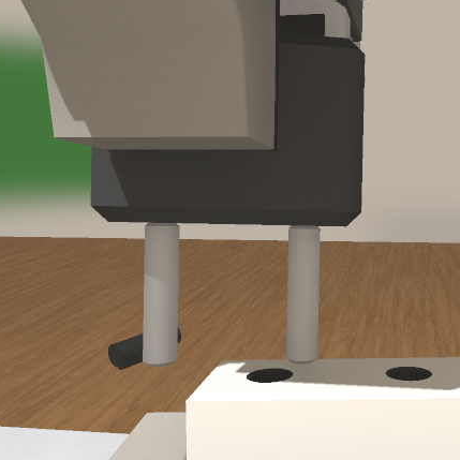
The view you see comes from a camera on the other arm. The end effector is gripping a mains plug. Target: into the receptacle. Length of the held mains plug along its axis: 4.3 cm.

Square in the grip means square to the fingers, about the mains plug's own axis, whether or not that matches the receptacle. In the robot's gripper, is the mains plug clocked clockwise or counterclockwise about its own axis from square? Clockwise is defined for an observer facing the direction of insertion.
counterclockwise
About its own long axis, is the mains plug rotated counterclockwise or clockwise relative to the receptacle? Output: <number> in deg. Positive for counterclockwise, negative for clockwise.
8
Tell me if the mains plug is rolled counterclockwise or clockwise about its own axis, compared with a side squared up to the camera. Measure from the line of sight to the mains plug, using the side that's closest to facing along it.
clockwise
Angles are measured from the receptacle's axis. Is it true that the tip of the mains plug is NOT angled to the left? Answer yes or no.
no
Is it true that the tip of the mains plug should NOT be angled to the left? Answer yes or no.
yes
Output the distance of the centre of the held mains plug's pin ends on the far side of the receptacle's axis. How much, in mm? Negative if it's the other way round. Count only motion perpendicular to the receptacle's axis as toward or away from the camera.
2.0
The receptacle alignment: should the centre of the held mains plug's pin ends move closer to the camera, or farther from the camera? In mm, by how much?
closer, 2.0 mm
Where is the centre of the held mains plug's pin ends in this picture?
[232, 361]
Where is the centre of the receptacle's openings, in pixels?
[339, 374]
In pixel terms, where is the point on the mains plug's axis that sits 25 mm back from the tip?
[235, 179]
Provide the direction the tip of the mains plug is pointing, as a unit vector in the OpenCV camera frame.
[-0.02, 1.00, 0.01]
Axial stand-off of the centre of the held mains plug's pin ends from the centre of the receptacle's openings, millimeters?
1.9 mm
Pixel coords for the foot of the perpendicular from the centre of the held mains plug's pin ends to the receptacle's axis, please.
[339, 360]
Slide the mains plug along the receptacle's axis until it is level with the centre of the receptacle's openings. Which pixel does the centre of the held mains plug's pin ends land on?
[232, 375]
